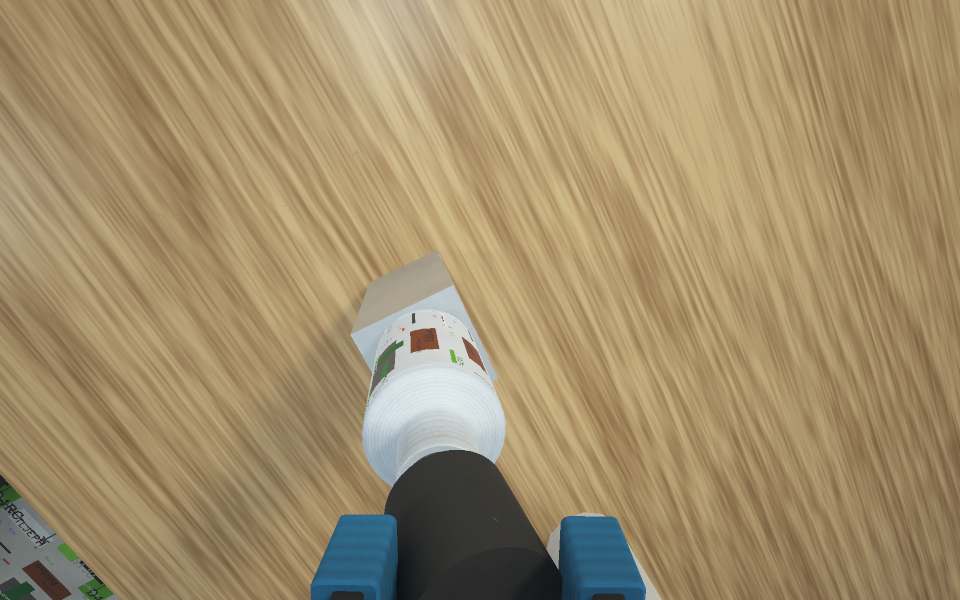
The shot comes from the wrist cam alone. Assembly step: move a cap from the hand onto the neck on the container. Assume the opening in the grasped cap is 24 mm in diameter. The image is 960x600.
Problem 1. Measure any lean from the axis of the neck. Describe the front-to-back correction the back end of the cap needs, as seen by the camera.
Leaning toward the camera

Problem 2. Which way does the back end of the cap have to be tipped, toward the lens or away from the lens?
Toward the lens

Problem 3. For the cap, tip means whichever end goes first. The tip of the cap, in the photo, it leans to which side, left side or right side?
left

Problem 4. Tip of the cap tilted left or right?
Left

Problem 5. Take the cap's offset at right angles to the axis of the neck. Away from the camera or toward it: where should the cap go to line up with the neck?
Away from it
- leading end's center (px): (447, 505)
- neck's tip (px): (441, 485)
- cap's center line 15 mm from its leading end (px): (465, 556)
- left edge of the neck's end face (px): (397, 492)
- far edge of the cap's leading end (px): (452, 556)
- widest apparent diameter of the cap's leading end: 128 px
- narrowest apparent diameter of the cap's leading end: 102 px
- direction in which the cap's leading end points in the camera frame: [-0.29, -0.23, 0.93]
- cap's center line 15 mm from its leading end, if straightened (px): (453, 557)
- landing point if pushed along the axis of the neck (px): (441, 458)
